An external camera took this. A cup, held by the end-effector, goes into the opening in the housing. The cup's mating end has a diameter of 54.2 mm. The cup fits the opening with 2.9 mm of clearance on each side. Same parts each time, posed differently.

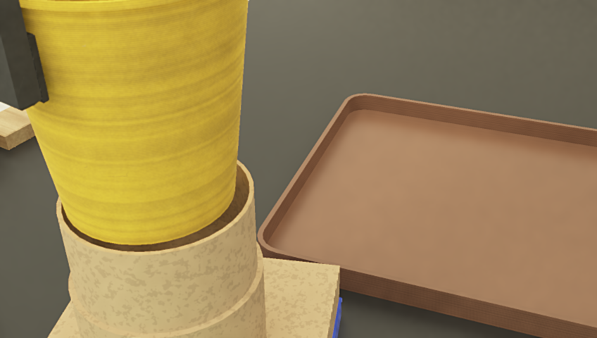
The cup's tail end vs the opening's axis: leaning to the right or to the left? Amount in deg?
0 degrees
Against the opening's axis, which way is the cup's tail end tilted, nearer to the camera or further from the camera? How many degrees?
0 degrees
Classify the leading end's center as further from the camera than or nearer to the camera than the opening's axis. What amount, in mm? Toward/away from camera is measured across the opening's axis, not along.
0.7 mm further
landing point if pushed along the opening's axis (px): [151, 191]
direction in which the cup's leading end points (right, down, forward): [0.01, 0.84, 0.55]

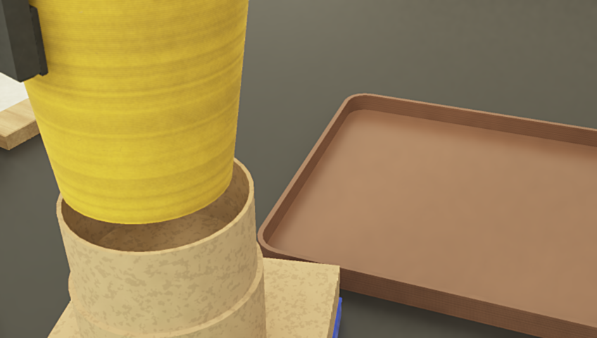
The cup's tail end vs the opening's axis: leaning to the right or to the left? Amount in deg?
2 degrees right
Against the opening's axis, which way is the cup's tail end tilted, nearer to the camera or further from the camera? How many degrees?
1 degree further
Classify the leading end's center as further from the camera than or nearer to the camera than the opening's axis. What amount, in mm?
2.1 mm further
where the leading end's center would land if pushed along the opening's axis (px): [150, 189]
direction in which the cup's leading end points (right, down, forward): [-0.02, 0.85, 0.52]

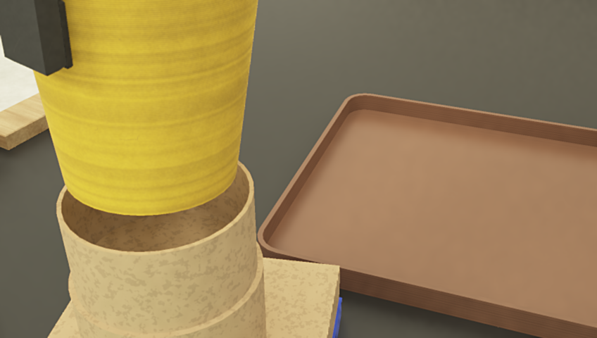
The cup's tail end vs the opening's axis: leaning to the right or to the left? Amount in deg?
3 degrees right
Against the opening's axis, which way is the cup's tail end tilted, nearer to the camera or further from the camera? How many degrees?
3 degrees further
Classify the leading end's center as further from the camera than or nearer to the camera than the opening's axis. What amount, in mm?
3.2 mm further
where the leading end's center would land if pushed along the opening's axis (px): [154, 187]
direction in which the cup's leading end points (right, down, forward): [-0.04, 0.87, 0.49]

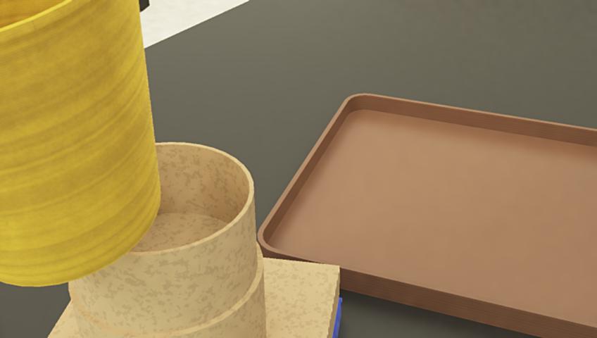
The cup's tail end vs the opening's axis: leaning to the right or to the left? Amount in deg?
6 degrees left
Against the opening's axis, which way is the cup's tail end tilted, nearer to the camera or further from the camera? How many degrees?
9 degrees nearer
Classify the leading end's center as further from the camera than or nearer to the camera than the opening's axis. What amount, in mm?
19.8 mm nearer
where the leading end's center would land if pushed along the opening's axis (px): [73, 246]
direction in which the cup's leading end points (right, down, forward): [0.06, 0.72, 0.69]

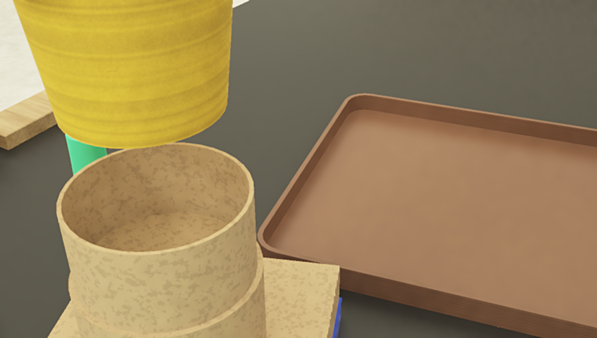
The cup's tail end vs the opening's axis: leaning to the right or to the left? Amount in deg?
0 degrees
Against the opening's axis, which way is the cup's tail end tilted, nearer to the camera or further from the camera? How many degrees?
0 degrees
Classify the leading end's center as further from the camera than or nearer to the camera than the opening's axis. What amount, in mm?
15.2 mm further
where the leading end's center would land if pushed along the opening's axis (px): [152, 167]
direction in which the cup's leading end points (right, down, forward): [0.01, 0.84, 0.55]
